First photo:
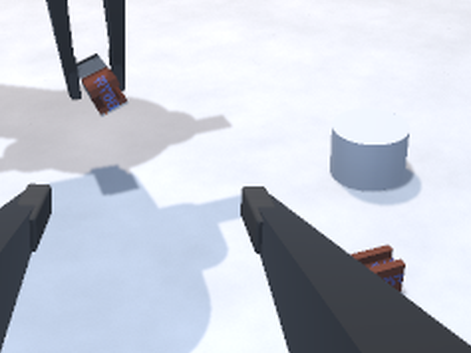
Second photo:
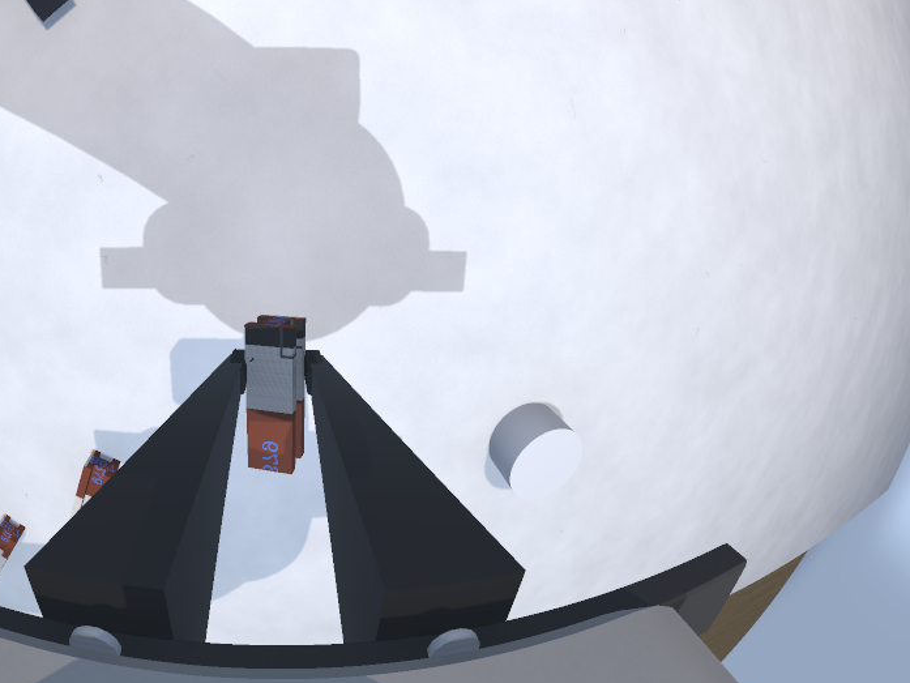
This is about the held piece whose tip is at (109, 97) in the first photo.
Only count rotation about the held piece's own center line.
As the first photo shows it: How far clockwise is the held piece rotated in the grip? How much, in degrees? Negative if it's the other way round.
-18

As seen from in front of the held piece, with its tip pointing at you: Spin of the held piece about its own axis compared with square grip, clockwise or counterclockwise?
Counterclockwise

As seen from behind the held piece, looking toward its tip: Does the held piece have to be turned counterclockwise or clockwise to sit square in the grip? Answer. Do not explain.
Counterclockwise

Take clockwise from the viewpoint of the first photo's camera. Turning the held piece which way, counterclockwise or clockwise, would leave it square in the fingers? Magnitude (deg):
18° clockwise
